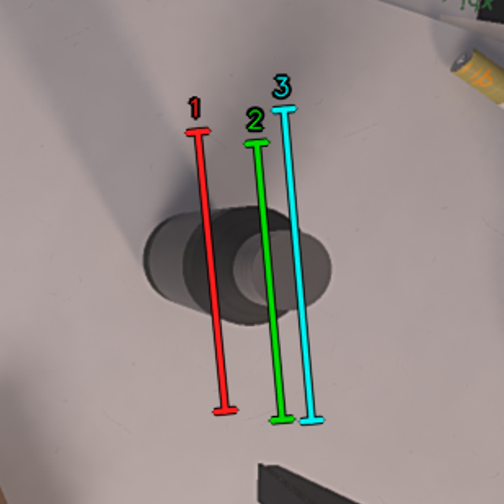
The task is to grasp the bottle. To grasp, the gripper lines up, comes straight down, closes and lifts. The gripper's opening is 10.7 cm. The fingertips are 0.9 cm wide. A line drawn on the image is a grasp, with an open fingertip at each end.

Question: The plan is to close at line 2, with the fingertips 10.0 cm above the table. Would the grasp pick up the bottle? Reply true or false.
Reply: true
